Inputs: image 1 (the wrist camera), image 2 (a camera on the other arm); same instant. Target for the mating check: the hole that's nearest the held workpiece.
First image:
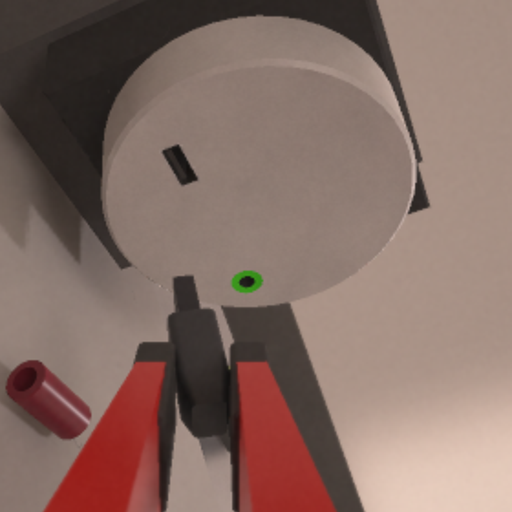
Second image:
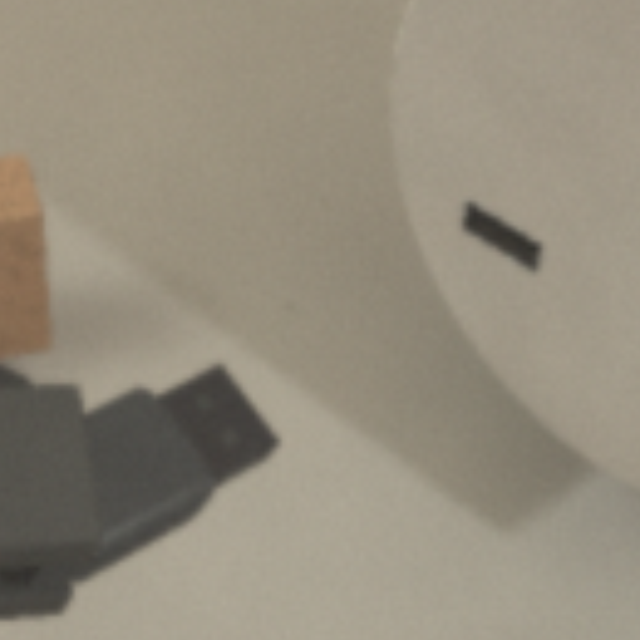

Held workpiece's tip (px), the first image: (183, 295)
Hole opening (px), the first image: (180, 165)
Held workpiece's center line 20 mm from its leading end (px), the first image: (197, 362)
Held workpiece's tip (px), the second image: (245, 410)
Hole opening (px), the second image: (501, 236)
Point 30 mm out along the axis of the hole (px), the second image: (338, 346)
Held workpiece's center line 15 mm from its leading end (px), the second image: (149, 462)
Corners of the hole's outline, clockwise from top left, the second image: (466, 199), (542, 244), (536, 273), (462, 228)
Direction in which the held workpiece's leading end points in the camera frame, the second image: [0.76, -0.38, 0.53]
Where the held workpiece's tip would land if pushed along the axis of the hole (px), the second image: (498, 239)
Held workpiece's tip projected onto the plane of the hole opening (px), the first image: (176, 165)
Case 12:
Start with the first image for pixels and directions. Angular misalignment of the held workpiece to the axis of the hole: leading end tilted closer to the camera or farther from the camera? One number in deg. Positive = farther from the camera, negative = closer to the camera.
4
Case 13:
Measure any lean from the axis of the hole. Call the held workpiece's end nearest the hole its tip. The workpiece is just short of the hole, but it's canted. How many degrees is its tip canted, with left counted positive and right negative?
+6°
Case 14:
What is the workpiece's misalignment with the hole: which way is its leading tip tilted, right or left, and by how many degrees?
Left, 6 degrees
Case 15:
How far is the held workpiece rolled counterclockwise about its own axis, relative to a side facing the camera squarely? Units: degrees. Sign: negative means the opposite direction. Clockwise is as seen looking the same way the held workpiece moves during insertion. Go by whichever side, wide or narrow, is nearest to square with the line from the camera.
-6
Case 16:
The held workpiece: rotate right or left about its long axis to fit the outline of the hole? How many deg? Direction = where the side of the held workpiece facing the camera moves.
23 degrees left
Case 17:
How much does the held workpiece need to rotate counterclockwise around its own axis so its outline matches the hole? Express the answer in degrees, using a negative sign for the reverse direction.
23
